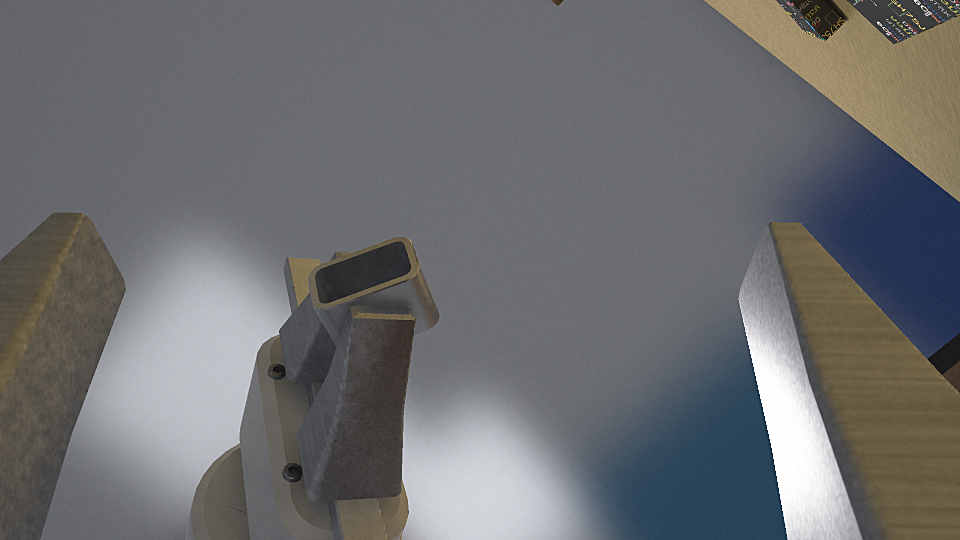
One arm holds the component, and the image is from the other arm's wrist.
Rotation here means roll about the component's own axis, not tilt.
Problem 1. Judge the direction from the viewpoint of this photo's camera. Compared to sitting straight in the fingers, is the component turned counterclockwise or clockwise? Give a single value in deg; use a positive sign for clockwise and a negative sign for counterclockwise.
2
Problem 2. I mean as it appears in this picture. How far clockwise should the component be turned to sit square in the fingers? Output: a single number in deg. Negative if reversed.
-2
